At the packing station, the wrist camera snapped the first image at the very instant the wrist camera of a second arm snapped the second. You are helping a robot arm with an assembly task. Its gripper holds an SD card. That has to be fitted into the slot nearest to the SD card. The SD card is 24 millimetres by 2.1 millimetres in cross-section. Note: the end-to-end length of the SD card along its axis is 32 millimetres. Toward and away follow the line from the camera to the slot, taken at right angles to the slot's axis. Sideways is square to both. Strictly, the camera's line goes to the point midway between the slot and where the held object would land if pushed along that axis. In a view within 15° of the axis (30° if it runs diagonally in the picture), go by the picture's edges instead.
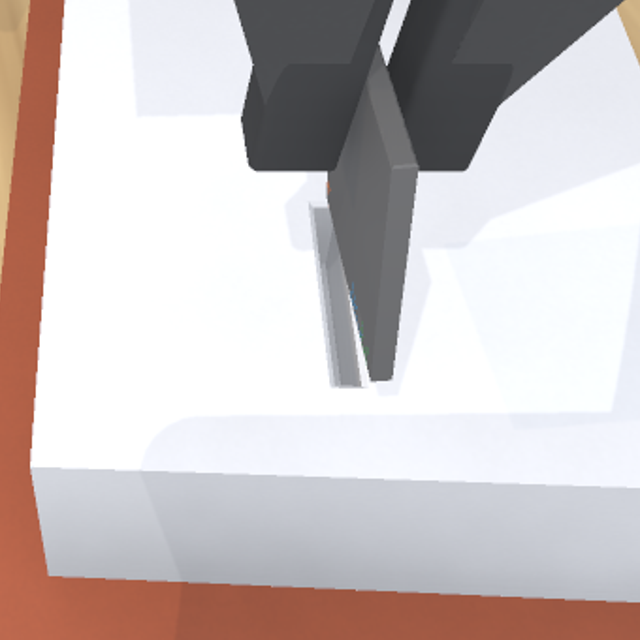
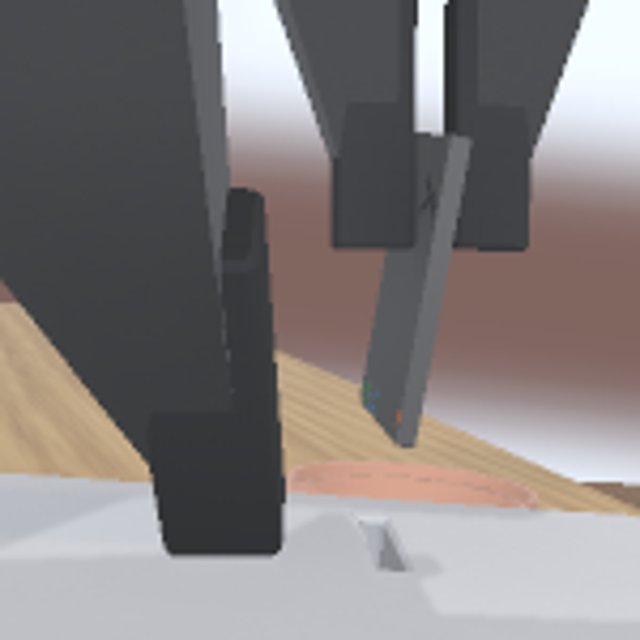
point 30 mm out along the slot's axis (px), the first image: (373, 117)
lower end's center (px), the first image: (356, 283)
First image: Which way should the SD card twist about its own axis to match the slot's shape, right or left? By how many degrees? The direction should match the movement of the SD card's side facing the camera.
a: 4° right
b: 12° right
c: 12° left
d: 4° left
d
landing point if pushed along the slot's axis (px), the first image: (343, 340)
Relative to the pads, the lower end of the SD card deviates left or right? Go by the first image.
right
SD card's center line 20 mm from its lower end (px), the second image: (417, 244)
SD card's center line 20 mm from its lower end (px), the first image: (366, 156)
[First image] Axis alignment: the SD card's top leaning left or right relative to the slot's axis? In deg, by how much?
5° left
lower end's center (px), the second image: (385, 424)
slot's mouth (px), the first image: (336, 288)
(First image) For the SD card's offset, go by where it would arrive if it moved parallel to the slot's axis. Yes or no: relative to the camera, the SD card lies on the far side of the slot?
No
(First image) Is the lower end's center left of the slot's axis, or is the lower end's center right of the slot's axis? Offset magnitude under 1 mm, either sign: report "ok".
right
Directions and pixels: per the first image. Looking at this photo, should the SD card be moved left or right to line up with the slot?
It should be moved left.
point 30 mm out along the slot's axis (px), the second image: (407, 258)
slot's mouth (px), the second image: (382, 541)
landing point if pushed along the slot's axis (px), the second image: (375, 526)
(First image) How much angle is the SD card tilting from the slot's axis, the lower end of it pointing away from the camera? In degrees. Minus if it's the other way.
-1
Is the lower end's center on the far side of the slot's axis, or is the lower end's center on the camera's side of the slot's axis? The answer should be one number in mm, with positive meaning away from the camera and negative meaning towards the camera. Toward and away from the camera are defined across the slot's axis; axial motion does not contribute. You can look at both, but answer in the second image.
+6.9
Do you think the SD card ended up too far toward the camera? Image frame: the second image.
No
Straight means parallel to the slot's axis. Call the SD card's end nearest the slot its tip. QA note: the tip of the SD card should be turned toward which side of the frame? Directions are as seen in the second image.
Right
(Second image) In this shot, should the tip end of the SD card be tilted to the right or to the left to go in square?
It should be tilted to the right.
